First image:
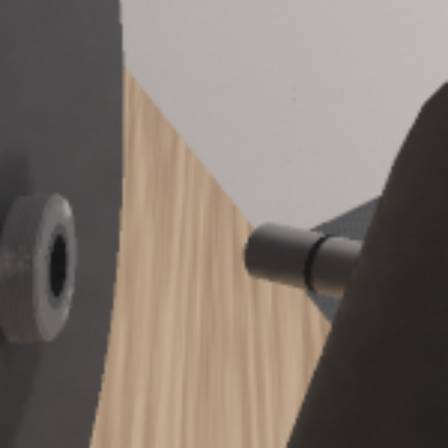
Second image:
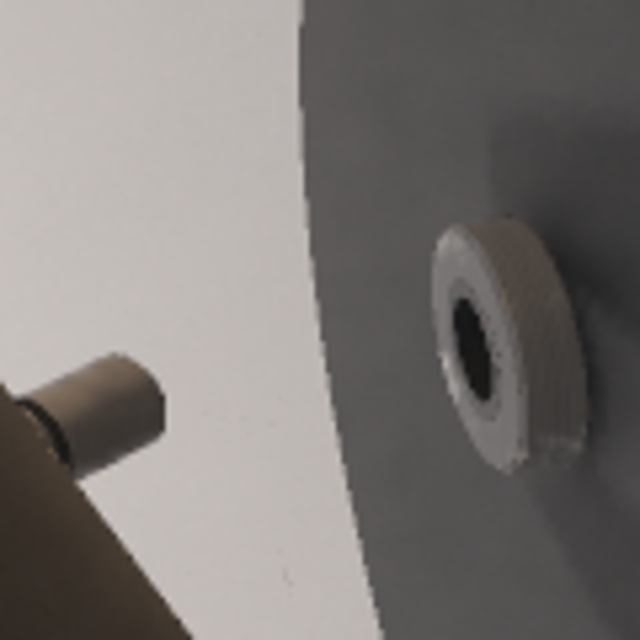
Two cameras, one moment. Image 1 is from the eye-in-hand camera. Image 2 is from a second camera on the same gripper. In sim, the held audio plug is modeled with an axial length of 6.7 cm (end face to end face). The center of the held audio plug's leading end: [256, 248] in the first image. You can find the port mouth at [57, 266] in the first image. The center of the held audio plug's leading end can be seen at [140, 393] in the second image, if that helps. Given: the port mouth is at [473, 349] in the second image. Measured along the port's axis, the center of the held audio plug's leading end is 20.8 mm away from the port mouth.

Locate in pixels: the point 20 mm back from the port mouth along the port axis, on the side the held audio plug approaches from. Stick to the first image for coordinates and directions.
[247, 256]

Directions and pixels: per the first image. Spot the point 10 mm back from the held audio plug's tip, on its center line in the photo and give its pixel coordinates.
[329, 265]

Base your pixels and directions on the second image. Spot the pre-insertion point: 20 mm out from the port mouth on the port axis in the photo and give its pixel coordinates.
[155, 393]

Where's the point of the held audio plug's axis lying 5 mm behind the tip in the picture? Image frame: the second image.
[83, 421]

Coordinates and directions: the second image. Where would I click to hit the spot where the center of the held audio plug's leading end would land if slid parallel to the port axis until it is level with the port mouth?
[468, 348]

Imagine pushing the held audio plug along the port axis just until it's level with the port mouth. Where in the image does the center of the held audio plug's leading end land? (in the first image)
[60, 258]

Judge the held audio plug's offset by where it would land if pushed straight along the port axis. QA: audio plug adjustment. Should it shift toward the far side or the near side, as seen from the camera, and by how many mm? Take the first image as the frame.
Near side, 0.8 mm

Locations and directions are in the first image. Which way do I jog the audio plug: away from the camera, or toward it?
toward

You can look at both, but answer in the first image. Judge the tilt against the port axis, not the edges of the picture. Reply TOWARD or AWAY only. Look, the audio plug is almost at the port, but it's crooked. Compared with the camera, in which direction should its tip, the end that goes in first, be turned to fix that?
TOWARD

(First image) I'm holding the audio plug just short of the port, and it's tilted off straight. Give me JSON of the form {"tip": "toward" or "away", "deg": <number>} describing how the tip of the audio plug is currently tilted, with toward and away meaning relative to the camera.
{"tip": "away", "deg": 31}

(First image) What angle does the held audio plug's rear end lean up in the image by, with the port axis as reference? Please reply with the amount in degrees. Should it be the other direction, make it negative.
-13

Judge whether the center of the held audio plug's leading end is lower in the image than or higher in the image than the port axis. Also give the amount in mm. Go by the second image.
Higher, 0.1 mm

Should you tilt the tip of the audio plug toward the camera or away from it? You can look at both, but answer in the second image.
toward

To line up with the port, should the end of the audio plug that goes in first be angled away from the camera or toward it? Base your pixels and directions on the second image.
toward
